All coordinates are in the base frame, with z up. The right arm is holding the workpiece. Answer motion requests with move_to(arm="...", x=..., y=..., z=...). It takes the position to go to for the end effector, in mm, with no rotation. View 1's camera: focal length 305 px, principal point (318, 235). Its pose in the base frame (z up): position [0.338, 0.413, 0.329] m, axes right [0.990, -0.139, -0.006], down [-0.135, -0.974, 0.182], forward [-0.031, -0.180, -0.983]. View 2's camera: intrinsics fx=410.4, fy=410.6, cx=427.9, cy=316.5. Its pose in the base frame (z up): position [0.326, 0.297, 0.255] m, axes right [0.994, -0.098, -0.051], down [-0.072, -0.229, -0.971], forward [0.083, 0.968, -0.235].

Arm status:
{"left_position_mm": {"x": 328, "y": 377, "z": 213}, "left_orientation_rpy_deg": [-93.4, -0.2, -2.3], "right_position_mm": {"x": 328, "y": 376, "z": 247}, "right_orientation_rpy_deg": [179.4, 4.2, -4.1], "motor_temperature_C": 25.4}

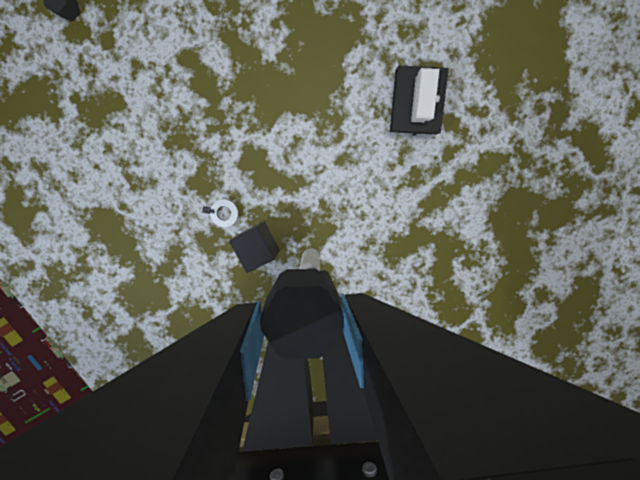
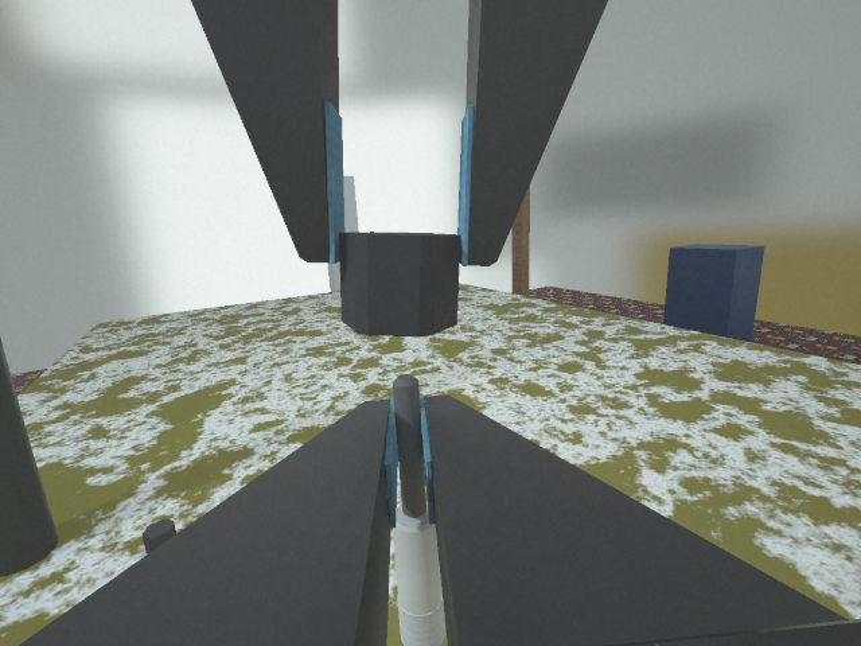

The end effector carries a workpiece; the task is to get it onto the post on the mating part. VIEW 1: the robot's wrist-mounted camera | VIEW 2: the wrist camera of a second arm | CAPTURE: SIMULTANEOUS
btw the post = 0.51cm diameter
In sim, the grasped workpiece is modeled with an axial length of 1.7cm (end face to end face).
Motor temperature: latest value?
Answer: 25.4 C
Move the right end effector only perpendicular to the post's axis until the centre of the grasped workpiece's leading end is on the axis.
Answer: move_to(arm="right", x=328, y=372, z=247)
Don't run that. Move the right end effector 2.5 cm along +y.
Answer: move_to(arm="right", x=328, y=401, z=247)
